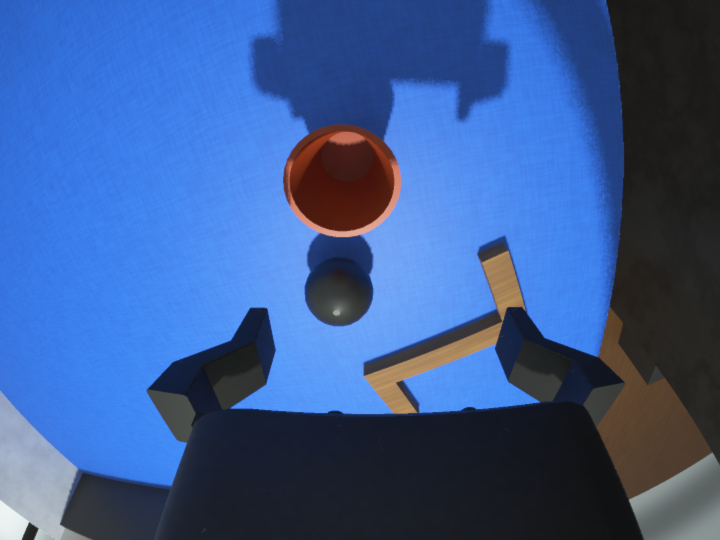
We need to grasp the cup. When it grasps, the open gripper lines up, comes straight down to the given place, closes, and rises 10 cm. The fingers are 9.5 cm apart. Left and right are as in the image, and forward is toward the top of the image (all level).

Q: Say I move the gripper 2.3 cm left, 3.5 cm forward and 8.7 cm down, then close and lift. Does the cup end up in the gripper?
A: Yes.
